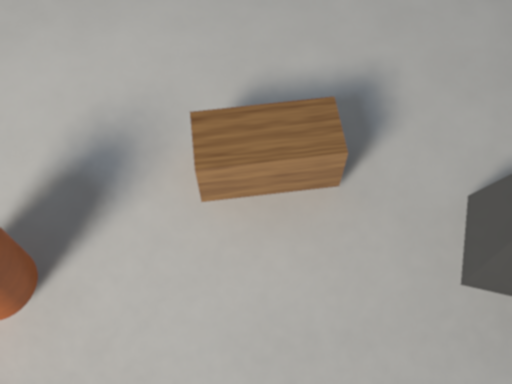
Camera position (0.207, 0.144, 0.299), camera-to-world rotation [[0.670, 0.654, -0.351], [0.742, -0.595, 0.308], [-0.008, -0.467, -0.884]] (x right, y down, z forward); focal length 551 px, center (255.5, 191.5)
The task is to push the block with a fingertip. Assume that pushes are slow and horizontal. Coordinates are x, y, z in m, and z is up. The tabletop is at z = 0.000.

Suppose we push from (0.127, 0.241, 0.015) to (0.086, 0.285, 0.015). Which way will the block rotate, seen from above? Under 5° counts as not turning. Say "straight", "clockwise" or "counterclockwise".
counterclockwise
